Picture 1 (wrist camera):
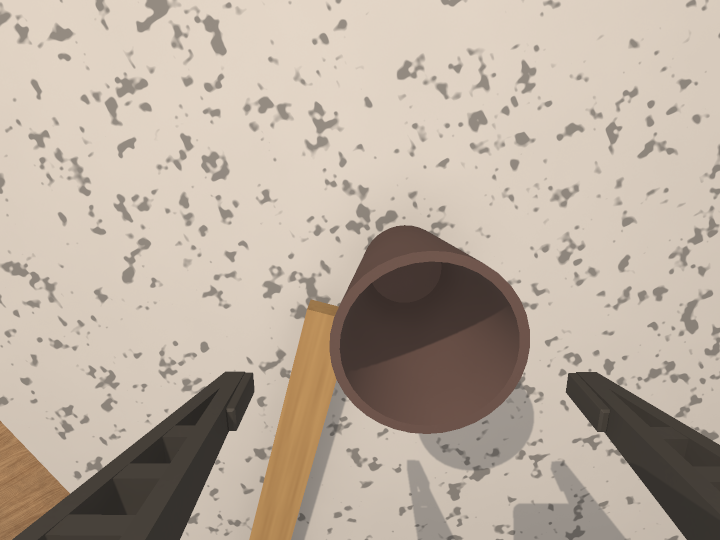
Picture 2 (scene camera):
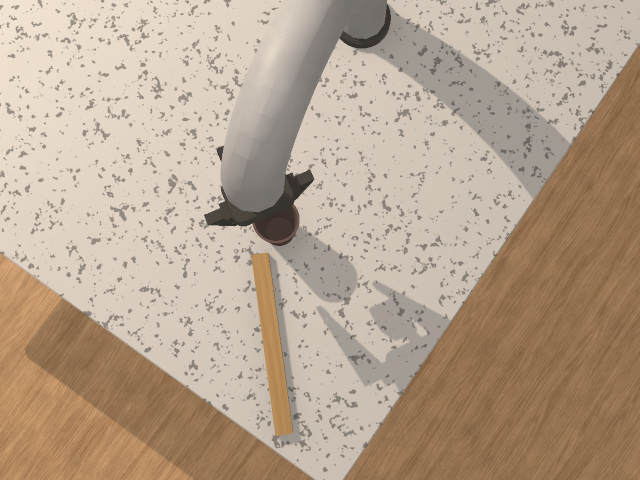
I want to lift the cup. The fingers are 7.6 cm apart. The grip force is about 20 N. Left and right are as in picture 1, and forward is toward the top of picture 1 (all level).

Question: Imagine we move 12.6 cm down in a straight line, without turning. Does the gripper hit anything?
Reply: Yes.
